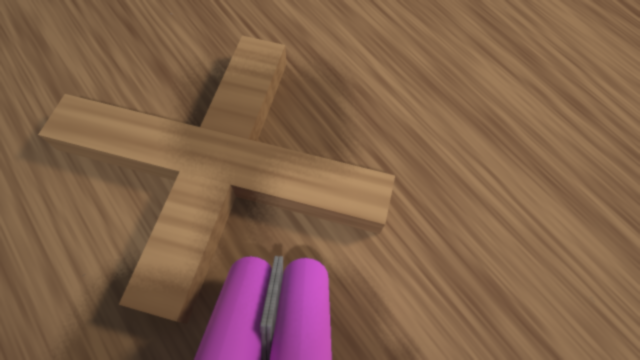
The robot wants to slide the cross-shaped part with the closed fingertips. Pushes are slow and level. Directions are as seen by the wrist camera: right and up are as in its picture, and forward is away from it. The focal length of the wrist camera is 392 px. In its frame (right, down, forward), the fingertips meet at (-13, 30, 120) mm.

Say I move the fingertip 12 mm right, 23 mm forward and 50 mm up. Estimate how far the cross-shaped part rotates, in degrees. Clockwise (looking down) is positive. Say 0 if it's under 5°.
-33

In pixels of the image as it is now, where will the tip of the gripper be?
(317, 126)

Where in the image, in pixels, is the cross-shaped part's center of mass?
(218, 162)

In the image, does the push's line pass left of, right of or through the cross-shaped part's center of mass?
Right of it

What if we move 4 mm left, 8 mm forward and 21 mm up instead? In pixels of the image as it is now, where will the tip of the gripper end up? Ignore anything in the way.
(268, 207)

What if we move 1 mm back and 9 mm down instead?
(278, 309)

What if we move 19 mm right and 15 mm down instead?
(341, 327)
